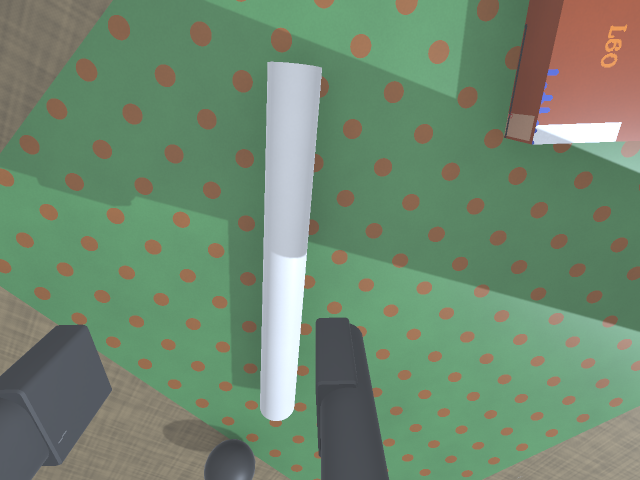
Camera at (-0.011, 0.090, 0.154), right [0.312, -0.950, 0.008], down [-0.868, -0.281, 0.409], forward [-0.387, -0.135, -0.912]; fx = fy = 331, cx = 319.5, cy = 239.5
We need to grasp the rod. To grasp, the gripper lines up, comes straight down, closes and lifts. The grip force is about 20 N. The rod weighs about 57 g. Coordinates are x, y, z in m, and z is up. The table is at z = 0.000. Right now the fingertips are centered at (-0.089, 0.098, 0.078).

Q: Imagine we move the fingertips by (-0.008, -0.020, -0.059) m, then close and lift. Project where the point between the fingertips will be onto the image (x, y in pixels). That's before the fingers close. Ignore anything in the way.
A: (284, 288)

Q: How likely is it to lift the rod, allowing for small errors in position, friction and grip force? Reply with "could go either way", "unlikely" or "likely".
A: unlikely
